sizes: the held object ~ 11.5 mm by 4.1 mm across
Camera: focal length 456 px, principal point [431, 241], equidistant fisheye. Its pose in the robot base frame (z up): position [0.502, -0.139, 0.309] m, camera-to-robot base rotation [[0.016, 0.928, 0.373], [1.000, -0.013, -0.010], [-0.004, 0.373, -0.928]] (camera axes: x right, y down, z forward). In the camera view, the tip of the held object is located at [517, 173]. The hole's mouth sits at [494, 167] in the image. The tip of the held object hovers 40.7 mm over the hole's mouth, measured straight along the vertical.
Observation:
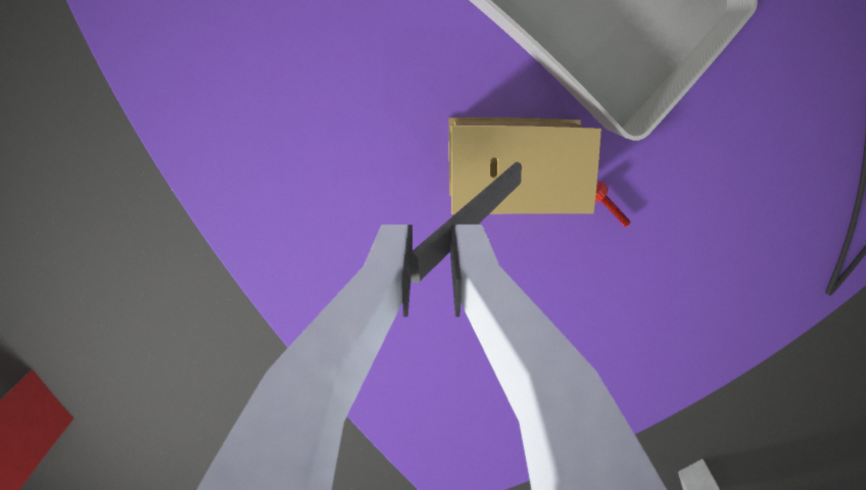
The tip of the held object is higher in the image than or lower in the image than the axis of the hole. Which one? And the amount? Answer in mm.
Higher, 6.7 mm
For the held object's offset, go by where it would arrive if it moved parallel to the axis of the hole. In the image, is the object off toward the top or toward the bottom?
Top
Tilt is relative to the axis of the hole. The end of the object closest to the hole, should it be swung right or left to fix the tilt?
It should be swung left.
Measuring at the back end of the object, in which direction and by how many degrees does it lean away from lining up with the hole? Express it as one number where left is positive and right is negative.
+31°
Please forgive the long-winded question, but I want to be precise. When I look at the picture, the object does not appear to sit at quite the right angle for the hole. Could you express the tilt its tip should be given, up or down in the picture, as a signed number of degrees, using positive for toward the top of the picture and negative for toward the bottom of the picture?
-9°
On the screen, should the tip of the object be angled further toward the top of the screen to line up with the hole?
No
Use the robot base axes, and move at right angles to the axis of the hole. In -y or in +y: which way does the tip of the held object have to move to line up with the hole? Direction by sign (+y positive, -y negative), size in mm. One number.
-5.5
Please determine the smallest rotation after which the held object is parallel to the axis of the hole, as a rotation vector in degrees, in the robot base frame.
[-32, -9, 0]
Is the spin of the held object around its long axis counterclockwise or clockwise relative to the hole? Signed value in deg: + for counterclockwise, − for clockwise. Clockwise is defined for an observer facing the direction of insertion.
-1
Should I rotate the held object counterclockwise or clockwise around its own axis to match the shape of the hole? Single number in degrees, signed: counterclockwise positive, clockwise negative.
1
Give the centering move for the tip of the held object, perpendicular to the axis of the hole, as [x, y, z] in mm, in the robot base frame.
[6.6, -5.5, 0.0]
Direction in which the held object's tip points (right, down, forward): [0.53, -0.46, 0.71]
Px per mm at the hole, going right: 1.8
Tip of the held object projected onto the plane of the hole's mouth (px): [504, 156]
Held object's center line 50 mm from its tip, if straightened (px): [541, 206]
